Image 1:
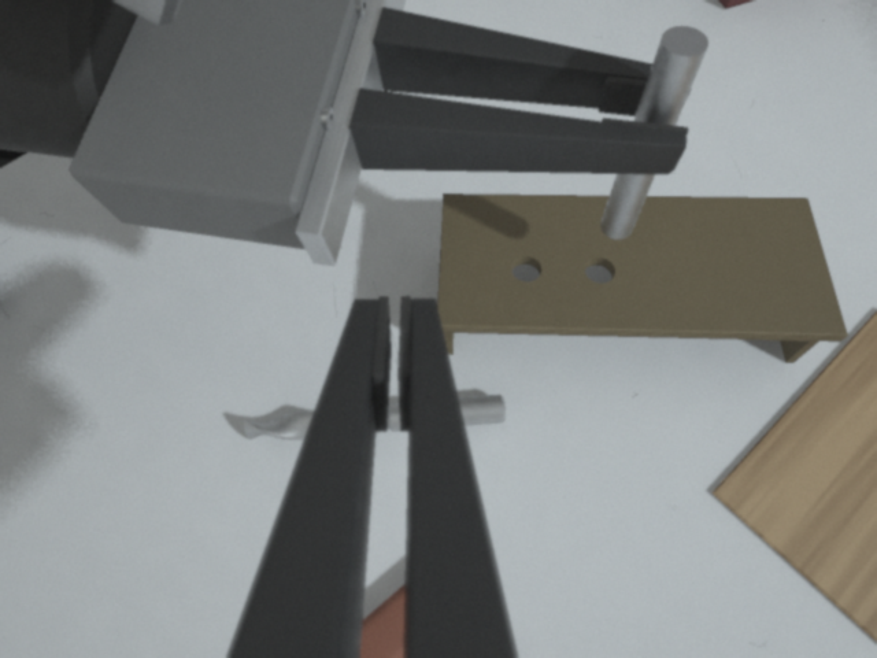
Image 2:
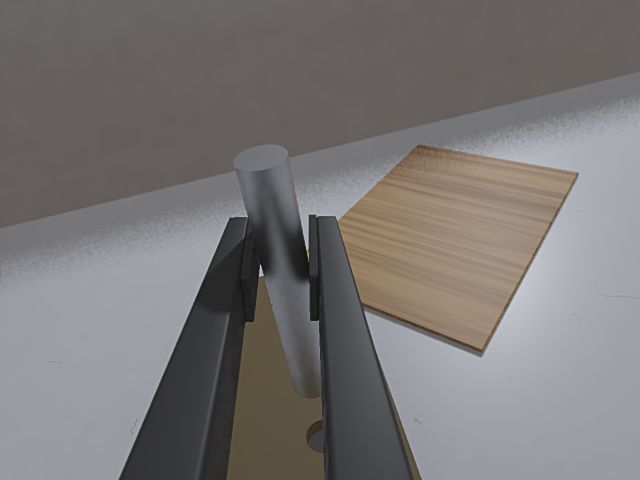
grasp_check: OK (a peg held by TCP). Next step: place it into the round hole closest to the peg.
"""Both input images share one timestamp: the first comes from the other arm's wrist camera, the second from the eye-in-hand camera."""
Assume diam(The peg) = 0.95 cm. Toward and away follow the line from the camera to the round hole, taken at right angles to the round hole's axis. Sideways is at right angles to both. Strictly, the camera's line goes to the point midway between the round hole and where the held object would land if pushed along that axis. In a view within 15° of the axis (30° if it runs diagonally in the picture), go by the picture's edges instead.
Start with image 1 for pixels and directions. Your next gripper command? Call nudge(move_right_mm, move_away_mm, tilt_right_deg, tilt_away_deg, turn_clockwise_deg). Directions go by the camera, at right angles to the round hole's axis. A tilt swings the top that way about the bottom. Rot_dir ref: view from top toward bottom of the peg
nudge(0.0, 0.1, 0, -1, 0)
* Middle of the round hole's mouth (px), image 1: x=600, y=270
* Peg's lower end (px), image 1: x=616, y=226
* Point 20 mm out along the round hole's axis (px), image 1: x=613, y=234
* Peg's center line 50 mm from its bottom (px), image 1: x=666, y=90
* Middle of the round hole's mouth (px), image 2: x=323, y=435
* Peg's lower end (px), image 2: x=312, y=382
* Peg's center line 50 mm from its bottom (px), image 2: x=274, y=217
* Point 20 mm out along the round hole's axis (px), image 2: x=314, y=392
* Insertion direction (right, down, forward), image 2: [0.13, 0.79, 0.60]
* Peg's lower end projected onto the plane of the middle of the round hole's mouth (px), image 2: x=323, y=435
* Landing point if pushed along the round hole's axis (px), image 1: x=600, y=270
